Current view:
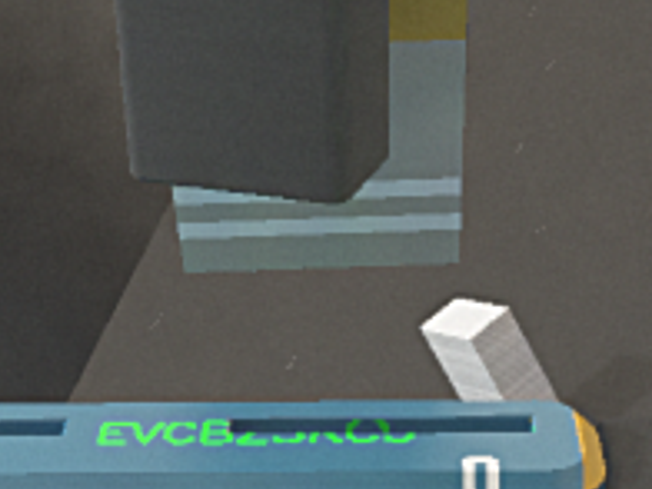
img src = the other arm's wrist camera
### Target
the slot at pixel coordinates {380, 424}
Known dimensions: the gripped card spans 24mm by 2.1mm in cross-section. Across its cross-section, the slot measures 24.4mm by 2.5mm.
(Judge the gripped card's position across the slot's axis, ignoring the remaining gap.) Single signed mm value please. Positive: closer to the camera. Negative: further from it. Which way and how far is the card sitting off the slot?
-18.6

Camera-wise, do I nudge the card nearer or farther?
nearer

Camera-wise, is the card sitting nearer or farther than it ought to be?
farther

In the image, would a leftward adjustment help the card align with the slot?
No

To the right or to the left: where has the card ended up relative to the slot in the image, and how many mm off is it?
To the left, 4.8 mm

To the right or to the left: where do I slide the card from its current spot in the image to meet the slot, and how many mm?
To the right, 4.8 mm

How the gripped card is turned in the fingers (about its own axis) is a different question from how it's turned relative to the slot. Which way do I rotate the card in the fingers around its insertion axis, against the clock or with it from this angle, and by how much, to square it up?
With the clock, 21°

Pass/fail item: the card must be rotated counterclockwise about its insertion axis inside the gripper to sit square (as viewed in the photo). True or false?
False

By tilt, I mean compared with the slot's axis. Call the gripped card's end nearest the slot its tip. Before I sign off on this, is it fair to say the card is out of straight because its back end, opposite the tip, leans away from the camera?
No

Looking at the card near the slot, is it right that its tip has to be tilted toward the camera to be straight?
Yes

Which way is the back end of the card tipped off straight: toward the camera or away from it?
The back end is tipped toward the camera.
